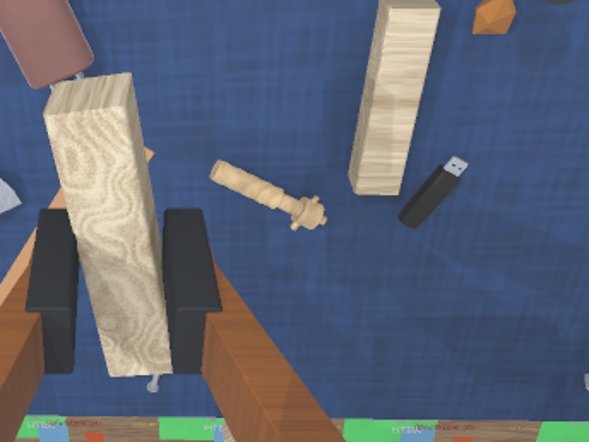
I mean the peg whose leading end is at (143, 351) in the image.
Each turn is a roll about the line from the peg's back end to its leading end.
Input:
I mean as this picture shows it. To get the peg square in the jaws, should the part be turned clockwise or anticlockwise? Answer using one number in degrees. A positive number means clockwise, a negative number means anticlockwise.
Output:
-6.1
